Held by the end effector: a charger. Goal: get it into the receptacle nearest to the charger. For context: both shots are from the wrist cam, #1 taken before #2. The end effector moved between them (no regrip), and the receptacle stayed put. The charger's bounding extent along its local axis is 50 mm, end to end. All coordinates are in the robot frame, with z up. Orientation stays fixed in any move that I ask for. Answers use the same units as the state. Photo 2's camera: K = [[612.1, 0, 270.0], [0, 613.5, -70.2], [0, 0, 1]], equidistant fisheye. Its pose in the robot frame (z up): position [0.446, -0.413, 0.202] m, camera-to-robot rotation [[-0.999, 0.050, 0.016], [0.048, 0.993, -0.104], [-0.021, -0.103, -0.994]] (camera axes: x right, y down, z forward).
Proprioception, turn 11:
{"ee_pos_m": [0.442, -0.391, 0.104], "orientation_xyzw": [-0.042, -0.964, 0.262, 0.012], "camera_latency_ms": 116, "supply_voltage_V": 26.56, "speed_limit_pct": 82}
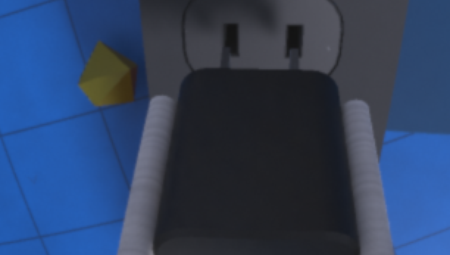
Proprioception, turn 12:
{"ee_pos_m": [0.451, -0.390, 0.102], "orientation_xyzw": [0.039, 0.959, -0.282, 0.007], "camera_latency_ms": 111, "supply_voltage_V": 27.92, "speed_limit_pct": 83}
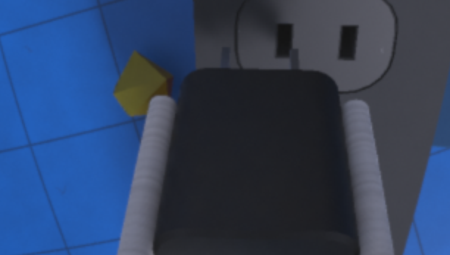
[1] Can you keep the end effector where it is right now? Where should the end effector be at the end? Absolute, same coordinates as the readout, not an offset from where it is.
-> [0.451, -0.390, 0.102]
